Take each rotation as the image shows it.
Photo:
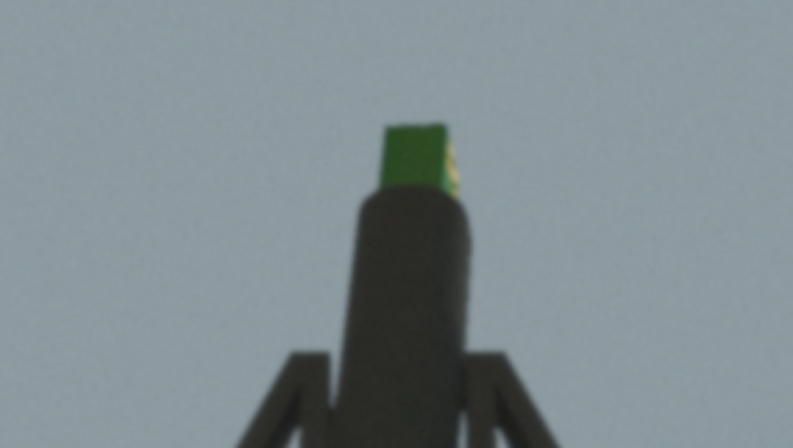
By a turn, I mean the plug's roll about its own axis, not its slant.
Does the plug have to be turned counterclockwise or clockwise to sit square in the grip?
clockwise
